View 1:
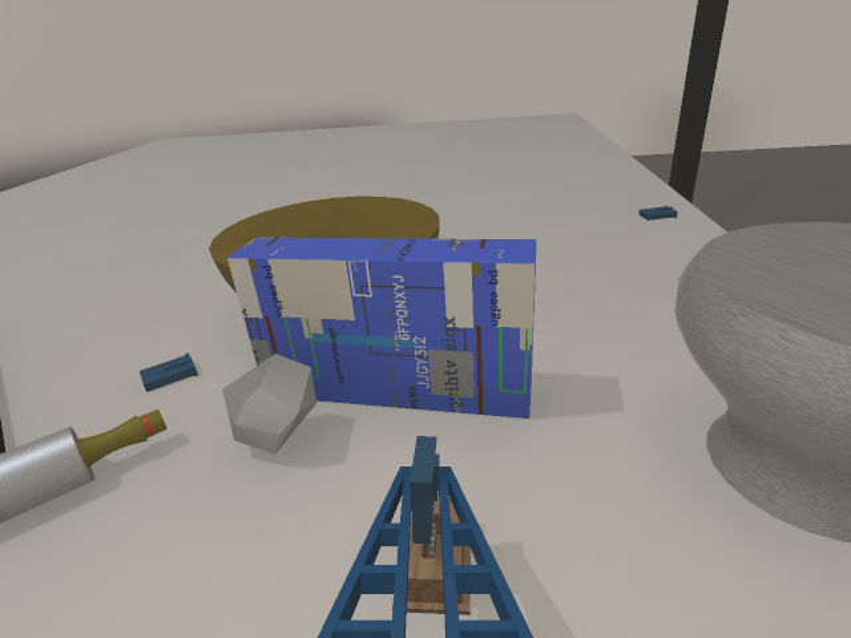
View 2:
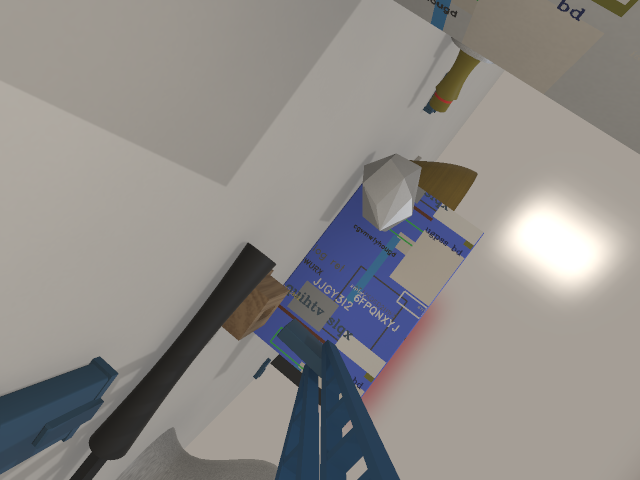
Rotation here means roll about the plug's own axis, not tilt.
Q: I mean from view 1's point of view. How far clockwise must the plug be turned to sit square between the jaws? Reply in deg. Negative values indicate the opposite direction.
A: -6
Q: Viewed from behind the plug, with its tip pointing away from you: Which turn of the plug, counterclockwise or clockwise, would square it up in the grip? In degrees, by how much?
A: Counterclockwise, 6°
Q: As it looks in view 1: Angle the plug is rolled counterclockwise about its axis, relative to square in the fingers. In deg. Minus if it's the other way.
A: -6
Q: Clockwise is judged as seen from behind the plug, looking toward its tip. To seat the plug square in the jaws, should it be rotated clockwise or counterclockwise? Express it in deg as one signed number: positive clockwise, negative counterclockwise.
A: -6
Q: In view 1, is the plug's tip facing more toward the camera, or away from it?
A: Away
